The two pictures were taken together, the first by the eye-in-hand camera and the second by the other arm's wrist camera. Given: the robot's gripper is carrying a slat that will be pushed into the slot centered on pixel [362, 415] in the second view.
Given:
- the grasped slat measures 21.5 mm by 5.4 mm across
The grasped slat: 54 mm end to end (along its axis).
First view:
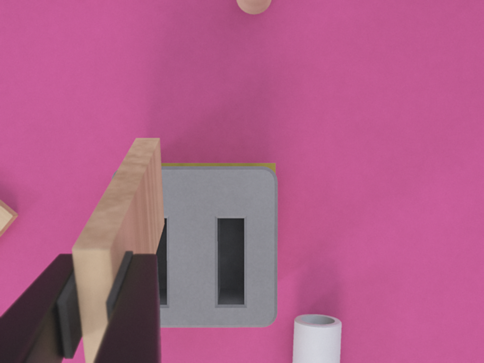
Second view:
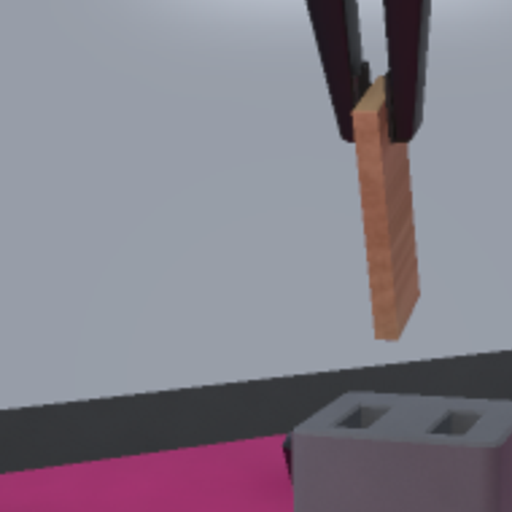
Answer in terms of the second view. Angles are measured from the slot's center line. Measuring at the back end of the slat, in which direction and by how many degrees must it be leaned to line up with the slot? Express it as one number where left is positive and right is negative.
-5°
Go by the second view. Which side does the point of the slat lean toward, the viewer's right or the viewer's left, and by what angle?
The viewer's right, 5°
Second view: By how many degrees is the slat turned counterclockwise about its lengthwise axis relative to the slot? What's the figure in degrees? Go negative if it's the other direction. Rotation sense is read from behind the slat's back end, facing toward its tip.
0
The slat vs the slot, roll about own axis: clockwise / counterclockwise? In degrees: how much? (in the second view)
0 degrees
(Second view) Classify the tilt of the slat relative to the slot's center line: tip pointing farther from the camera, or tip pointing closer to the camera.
farther
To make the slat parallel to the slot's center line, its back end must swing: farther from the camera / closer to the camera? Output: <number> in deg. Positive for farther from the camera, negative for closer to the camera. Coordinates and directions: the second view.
19
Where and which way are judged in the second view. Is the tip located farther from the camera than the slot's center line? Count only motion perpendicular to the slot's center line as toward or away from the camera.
yes
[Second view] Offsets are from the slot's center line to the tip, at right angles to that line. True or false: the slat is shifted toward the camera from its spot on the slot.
False
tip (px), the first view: (150, 181)
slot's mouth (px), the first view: (153, 262)
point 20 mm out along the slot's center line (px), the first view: (140, 275)
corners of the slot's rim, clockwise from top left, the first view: (139, 218), (166, 218), (166, 305), (139, 305)
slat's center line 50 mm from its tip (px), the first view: (103, 299)
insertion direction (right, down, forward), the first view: [0.00, -0.02, 1.00]
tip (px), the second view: (398, 317)
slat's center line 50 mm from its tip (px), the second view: (379, 109)
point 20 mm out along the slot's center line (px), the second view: (362, 324)
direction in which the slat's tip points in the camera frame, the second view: [0.11, 0.86, 0.50]
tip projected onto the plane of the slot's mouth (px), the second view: (397, 396)
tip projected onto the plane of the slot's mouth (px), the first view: (161, 180)
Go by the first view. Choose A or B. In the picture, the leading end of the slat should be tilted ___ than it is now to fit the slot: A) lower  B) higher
A
